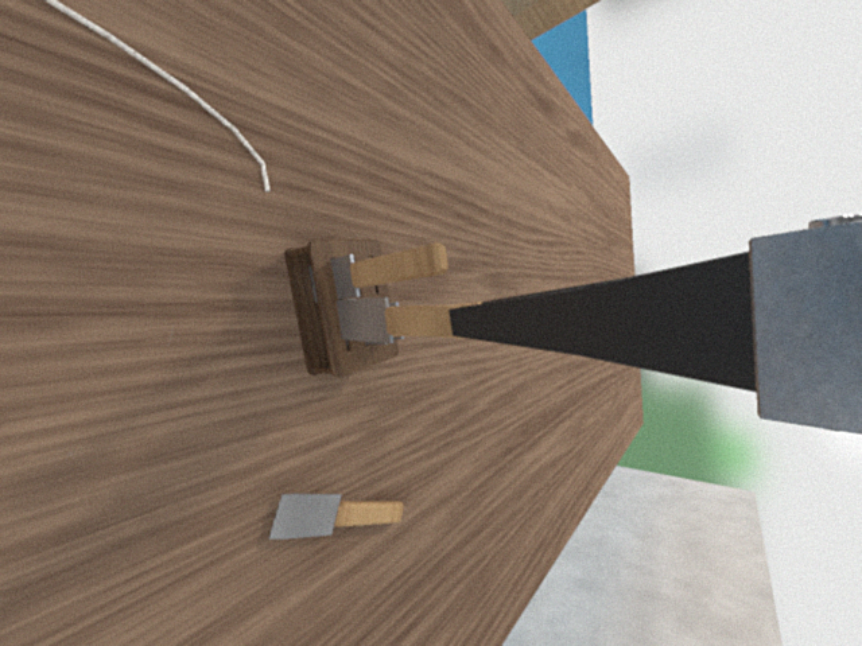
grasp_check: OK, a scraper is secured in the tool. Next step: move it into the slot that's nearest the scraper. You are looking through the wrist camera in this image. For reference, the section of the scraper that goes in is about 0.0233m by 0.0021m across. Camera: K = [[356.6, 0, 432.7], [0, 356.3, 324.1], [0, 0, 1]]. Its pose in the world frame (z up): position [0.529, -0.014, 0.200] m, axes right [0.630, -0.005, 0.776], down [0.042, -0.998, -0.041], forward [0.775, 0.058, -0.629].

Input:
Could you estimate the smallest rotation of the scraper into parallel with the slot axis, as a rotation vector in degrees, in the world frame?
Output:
[-3, 1, 0]
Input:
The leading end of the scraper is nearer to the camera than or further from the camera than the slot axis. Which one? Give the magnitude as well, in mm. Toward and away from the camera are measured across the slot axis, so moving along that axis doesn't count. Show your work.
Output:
Leading end at (339, 319), slot at (345, 330)
Gap along the axis ≈ 0.8 mm
Pushed straight in, it lands at (339, 319)
Its miss has a component of 6.1 px nearer to the camera
Scale that way ≈ 1.41 px/mm
Offset = 6.1 / 1.41 = 4.3 mm
Final answer: nearer, 4.3 mm
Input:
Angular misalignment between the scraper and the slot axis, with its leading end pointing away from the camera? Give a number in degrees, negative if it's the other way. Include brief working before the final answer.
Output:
Leading end at (339, 319)
50 mm back along its center line: (401, 320)
If it were straight, that would be at (402, 314)
The difference has a component of 1.2 px nearer to the camera
At about 1.42 px/mm, that's 1.2 / 1.42 = 0.8 mm
Its rear end leans asin(0.8 / 50) = 1° that way, so its leading end points further from the camera
Final answer: 1
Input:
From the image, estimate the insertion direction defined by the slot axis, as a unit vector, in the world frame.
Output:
[0.00, 0.00, -1.00]
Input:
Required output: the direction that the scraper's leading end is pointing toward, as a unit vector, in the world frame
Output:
[0.01, 0.06, -1.00]
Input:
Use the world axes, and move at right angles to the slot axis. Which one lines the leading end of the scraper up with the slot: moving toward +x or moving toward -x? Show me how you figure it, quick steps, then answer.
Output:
Move toward the bottom of the picture ≈ 6.7 mm, along [0.09, -1.00, 0.00]
Move further from the camera ≈ 4.3 mm, along [1.00, 0.09, 0.00]
x: 6.7 × 0.09 + 4.3 × 1.0 = 4.9 mm
Final answer: +x
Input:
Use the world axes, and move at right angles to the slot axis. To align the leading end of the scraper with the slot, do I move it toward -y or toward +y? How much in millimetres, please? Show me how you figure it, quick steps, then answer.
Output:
Move toward the bottom of the picture ≈ 6.7 mm, along [0.09, -1.00, 0.00]
Move further from the camera ≈ 4.3 mm, along [1.00, 0.09, 0.00]
y: 6.7 × -1.0 + 4.3 × 0.09 = -6.3 mm
Final answer: -y, 6.3 mm
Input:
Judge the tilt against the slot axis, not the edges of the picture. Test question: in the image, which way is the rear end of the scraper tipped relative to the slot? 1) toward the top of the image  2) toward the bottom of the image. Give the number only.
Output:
2
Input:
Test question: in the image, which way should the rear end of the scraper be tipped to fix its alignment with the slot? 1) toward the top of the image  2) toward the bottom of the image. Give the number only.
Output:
1
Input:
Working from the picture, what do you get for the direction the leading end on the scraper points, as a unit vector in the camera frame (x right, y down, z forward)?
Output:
[-0.77, -0.02, 0.64]
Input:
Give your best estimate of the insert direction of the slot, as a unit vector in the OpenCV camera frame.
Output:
[-0.78, 0.04, 0.63]
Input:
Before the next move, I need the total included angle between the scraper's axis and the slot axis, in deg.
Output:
3 degrees
